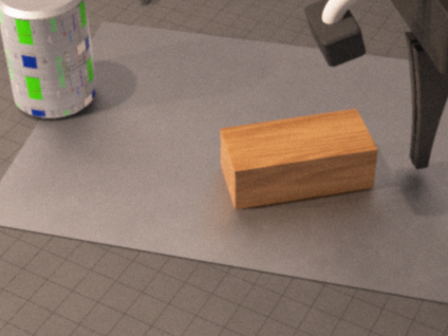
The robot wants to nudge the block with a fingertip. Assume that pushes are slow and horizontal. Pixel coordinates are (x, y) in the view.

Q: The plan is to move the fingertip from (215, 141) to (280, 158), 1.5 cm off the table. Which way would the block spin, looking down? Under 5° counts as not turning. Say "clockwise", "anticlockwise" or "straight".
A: anticlockwise
